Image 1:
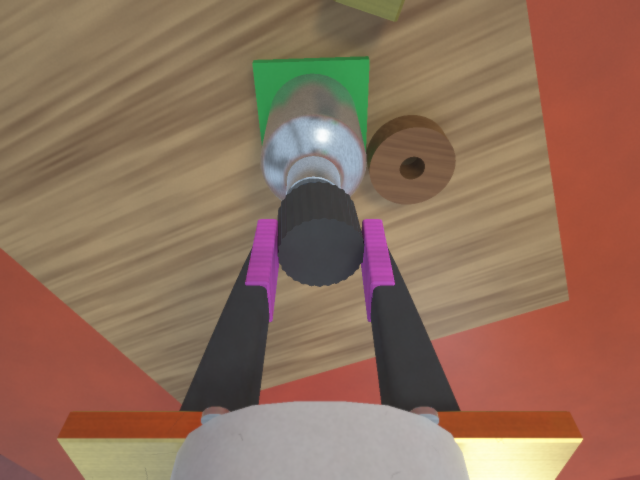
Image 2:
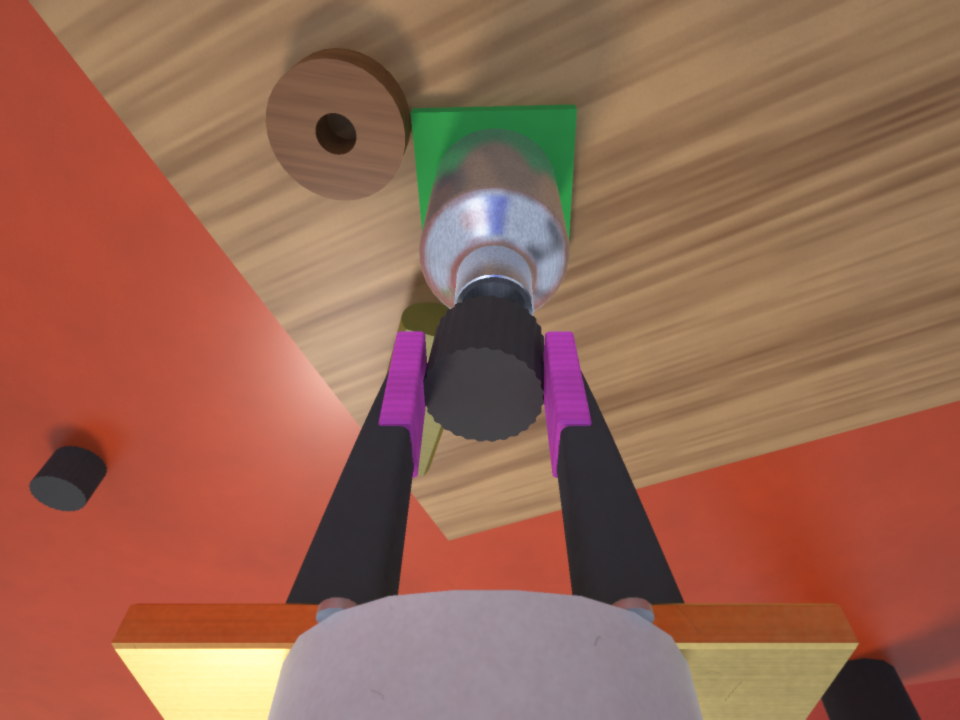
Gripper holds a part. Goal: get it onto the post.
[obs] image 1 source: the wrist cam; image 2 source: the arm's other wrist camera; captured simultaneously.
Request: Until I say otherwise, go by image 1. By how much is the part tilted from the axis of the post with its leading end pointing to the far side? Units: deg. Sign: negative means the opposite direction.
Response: 0
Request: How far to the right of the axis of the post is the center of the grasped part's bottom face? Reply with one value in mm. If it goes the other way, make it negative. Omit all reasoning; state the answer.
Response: 1.0
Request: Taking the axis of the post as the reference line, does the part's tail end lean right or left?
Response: Right
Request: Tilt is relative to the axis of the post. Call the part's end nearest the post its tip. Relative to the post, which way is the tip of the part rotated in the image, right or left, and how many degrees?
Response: Left, 3 degrees
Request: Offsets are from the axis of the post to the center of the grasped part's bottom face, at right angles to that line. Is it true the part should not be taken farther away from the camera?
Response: No
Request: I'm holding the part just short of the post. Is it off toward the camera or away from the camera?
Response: It's off toward the camera.
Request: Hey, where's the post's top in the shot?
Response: x=313, y=202
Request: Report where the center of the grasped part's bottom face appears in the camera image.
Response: x=316, y=216
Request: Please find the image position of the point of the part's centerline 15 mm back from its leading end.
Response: x=320, y=242
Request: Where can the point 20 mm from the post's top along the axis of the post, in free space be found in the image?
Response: x=314, y=234
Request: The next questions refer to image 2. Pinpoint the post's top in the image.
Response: x=493, y=310
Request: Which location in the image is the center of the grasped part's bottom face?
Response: x=489, y=342
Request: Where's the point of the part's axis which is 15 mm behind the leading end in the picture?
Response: x=484, y=380
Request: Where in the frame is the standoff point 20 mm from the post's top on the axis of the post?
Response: x=493, y=357
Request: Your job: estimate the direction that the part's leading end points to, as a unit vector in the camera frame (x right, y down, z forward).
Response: [0.08, -0.59, 0.80]
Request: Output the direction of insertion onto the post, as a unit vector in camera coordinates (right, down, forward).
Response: [0.02, -0.60, 0.80]
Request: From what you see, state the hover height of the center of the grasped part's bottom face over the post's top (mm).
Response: 11.7
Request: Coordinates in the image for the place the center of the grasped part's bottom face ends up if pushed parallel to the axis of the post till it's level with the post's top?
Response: x=489, y=316
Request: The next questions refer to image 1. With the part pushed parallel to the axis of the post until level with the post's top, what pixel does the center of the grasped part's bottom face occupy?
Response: x=316, y=198
